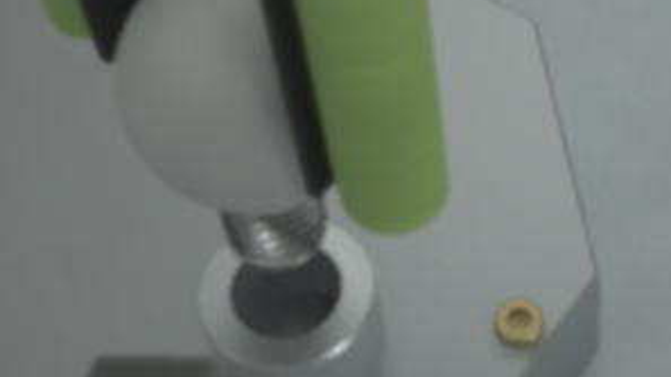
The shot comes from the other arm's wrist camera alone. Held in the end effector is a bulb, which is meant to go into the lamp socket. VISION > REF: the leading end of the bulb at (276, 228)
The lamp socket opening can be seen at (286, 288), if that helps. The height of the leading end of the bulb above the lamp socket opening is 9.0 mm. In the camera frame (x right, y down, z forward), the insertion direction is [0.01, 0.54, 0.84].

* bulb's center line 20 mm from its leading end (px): (258, 125)
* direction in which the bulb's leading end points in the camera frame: [-0.04, 0.56, 0.83]
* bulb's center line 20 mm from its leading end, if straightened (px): (248, 128)
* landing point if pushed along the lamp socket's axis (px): (287, 267)
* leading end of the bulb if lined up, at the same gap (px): (274, 249)

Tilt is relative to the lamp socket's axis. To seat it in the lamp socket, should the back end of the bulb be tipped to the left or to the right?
left

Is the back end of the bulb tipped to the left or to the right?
right

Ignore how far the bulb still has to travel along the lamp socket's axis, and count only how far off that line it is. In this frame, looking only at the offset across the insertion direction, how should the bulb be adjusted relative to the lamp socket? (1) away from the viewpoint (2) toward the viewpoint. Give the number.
2

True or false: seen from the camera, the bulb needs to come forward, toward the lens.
True
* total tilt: 3°
